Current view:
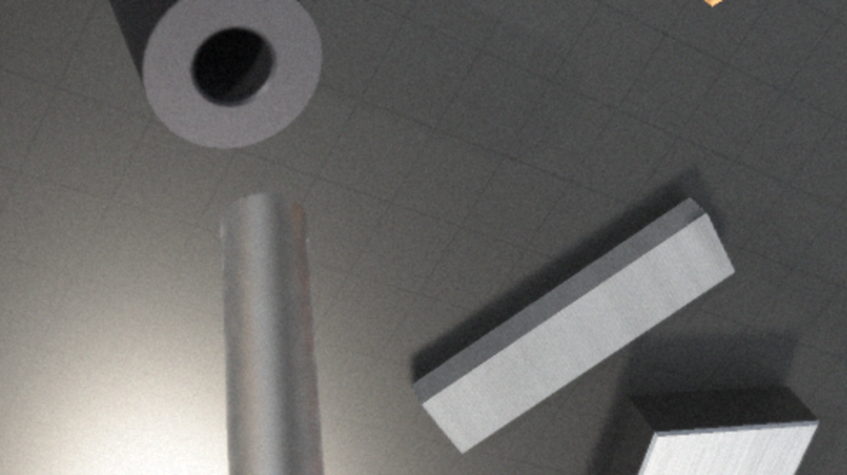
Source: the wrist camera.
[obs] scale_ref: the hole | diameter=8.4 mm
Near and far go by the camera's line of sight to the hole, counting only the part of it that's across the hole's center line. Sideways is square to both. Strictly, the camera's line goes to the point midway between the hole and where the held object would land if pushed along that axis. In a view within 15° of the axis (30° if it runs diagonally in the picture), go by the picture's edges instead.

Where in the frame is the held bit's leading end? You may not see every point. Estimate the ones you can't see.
(263, 212)
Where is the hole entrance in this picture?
(234, 67)
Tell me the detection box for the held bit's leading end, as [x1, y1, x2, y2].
[229, 192, 296, 231]
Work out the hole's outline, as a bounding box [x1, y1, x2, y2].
[194, 29, 273, 103]
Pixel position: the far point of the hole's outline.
(249, 99)
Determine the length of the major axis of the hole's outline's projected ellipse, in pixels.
81 px
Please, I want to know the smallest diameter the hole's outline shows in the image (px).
72 px
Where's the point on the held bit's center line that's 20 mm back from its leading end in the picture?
(273, 425)
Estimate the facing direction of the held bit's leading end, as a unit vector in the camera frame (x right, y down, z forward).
[-0.08, -0.84, 0.53]
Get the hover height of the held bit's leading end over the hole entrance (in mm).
28.1 mm
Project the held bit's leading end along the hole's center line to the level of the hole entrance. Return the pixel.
(196, 71)
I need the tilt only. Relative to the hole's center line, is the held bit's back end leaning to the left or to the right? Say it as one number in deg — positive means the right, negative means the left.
-19
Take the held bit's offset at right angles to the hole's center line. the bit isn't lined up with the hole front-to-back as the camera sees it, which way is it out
forward, toward the camera
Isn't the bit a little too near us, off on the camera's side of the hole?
Yes
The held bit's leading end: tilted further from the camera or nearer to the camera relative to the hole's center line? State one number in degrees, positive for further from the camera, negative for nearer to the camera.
-18
